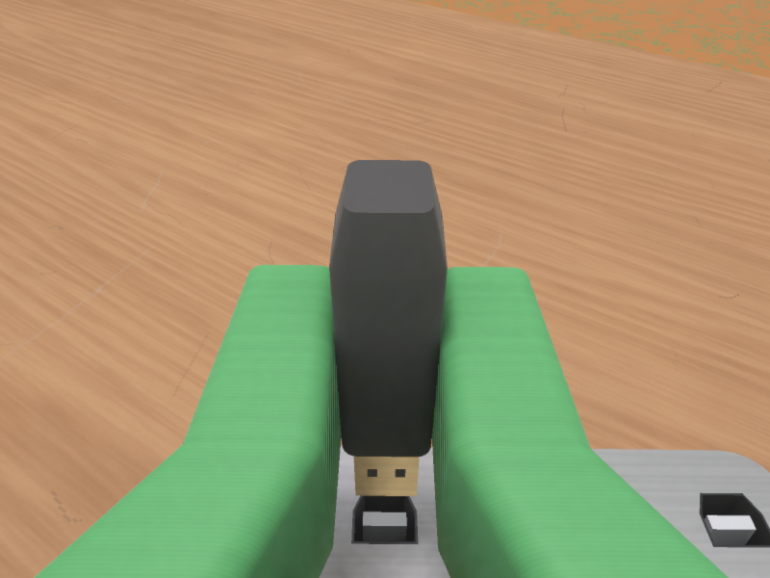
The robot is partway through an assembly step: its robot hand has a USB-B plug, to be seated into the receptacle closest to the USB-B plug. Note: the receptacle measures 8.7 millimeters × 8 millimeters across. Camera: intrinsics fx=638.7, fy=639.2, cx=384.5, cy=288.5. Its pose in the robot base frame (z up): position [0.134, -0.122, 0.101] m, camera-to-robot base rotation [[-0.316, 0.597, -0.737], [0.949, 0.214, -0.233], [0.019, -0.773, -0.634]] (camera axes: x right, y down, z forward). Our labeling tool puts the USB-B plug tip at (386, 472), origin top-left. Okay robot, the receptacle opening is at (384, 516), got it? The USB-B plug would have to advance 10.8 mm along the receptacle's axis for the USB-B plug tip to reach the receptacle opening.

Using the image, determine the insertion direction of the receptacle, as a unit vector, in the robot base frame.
[0.00, 0.00, -1.00]
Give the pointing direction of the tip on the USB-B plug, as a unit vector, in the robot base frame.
[-0.05, 0.00, -1.00]
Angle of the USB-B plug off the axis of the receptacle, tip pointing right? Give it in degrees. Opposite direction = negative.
1
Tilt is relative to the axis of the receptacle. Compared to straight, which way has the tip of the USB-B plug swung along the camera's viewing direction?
Away from the camera
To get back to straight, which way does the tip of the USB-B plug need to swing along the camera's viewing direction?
Toward the camera
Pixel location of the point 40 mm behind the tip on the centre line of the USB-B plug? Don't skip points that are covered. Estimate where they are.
(388, 238)
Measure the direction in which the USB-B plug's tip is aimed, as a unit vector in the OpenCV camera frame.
[0.00, 0.74, 0.67]
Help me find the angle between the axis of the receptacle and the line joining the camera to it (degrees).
31 deg
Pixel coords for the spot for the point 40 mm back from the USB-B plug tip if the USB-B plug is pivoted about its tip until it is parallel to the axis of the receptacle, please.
(394, 225)
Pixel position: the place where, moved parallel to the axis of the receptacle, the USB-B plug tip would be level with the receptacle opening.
(384, 516)
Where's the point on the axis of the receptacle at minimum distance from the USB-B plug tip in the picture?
(386, 472)
